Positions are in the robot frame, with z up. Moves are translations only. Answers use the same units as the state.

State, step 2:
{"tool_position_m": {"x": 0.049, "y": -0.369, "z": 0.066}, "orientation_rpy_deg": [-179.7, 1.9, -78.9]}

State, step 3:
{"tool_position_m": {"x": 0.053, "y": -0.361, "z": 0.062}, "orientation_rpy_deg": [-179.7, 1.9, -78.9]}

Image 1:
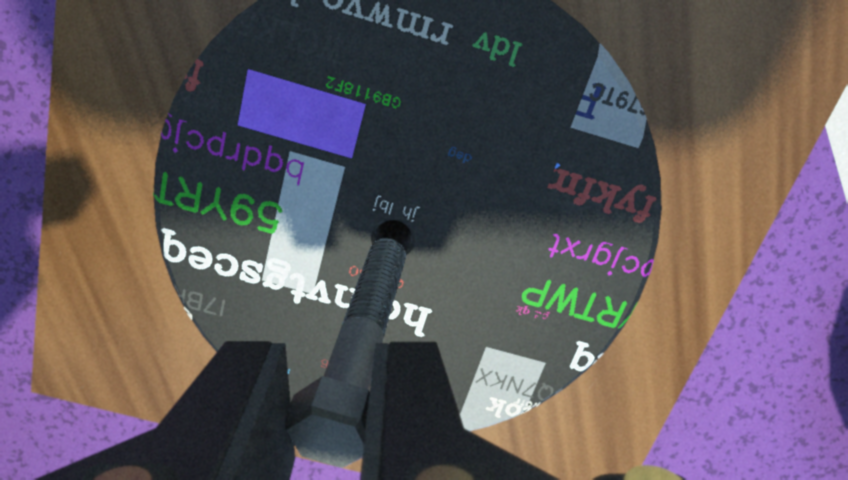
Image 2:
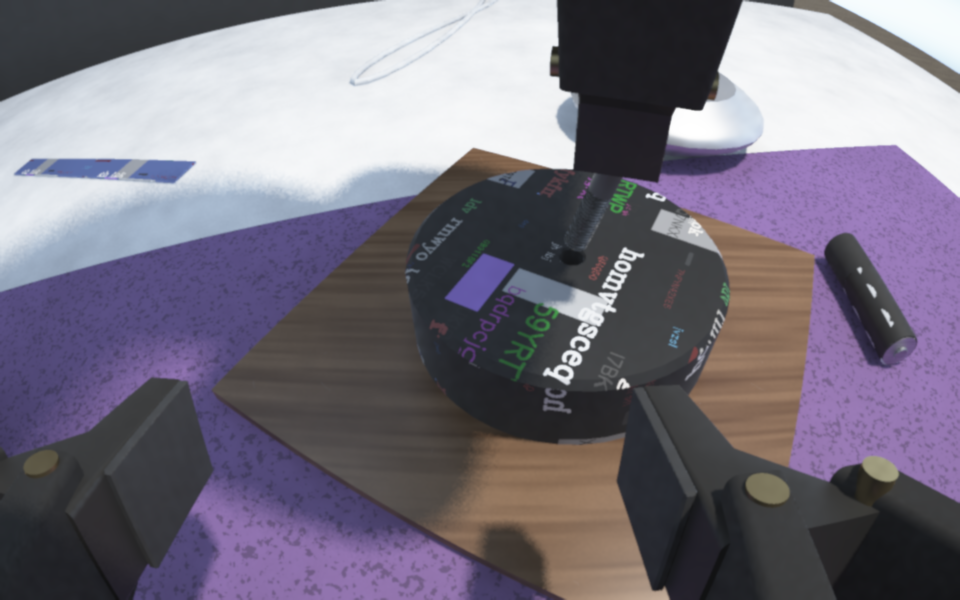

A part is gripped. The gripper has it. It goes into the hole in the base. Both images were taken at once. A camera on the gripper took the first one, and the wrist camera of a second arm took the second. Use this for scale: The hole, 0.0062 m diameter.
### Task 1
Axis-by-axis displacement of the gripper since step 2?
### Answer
{"x": 0.004, "y": 0.008, "z": -0.004}

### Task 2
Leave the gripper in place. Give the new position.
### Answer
{"x": 0.053, "y": -0.361, "z": 0.062}
